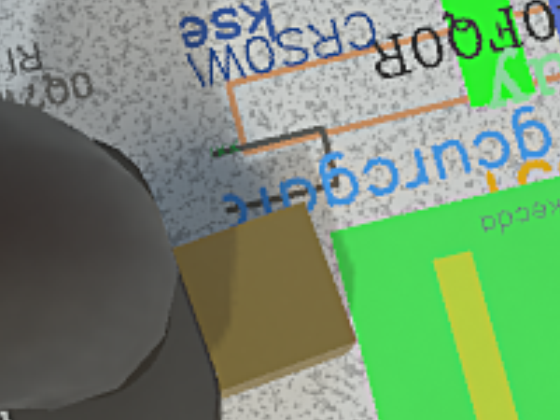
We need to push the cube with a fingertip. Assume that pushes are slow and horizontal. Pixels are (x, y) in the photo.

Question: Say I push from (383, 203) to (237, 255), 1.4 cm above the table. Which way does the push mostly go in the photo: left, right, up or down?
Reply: left

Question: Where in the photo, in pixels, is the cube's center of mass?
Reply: (259, 304)

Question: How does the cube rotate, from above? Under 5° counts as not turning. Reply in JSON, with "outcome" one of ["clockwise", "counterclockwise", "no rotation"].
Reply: {"outcome": "counterclockwise"}
